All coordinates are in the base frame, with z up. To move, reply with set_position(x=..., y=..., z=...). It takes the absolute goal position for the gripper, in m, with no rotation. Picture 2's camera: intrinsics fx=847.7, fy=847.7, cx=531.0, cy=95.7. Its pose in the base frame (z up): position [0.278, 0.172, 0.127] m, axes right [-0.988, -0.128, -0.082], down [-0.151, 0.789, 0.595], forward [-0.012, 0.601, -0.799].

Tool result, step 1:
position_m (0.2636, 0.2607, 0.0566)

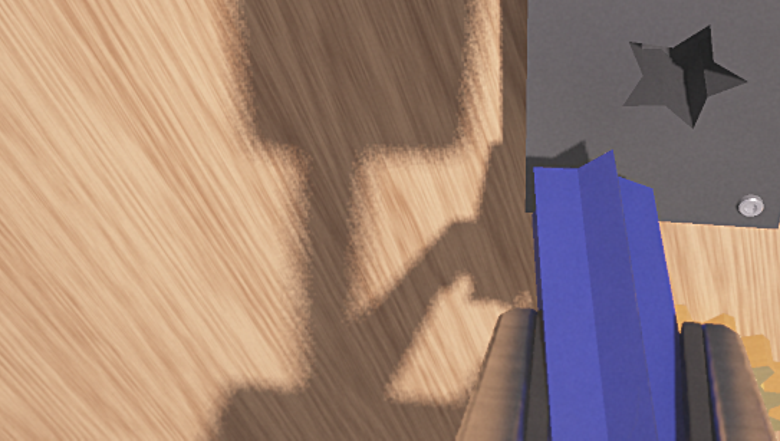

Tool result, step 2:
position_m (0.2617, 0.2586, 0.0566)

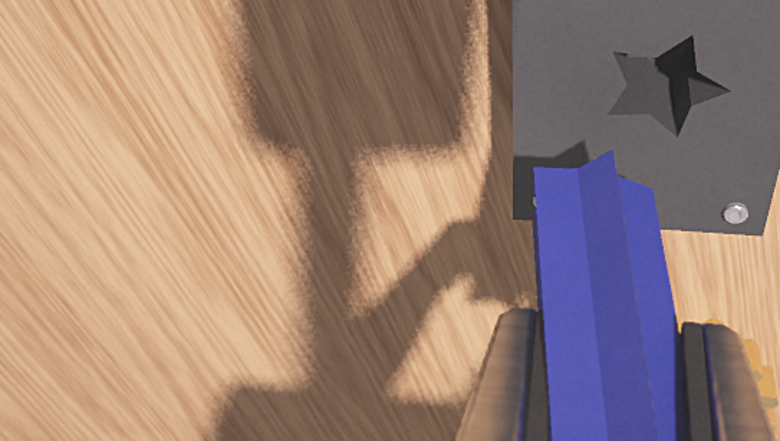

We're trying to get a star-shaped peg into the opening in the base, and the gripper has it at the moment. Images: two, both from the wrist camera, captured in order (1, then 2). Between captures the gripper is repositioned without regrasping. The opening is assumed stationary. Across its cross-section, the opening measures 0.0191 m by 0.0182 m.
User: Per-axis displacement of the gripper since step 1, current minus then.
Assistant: (-0.0019, -0.0021, 0.0000)
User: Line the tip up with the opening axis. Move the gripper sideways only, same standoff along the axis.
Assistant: set_position(x=0.2521, y=0.2472, z=0.0566)
